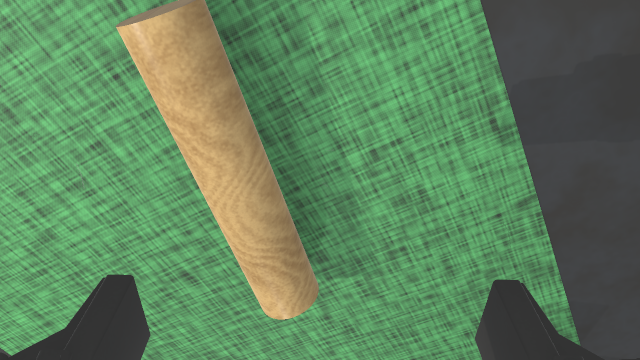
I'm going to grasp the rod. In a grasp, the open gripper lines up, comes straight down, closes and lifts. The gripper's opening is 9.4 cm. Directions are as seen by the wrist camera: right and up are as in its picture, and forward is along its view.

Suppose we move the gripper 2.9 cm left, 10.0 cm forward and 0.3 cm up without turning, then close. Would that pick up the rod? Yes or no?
Yes

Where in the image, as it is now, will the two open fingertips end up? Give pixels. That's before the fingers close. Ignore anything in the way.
(166, 242) and (351, 244)
